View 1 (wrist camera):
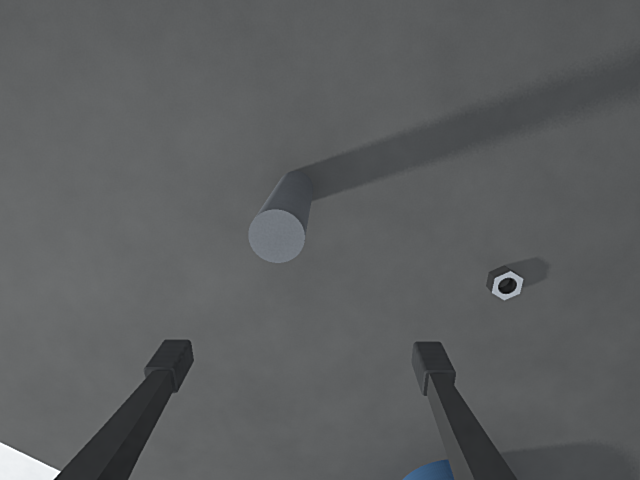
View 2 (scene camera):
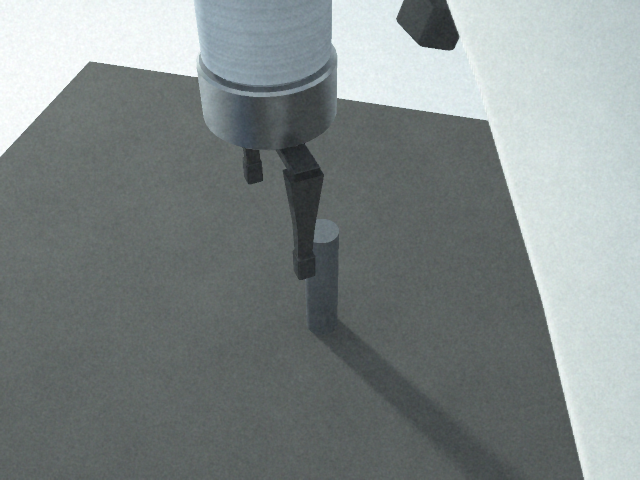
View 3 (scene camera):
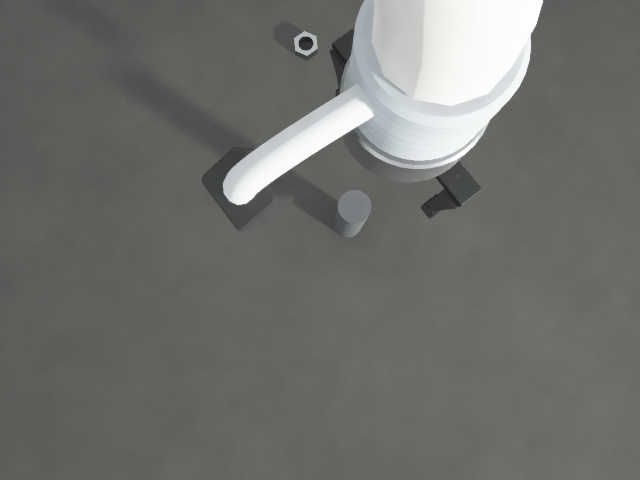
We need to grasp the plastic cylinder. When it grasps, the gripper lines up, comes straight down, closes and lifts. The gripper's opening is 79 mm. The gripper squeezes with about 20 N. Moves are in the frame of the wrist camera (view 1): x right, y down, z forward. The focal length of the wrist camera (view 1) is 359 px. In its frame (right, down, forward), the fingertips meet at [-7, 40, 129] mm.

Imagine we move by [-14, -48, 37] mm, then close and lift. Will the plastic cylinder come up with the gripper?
Yes.

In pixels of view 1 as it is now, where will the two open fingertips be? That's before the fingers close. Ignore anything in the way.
[190, 223] and [360, 224]
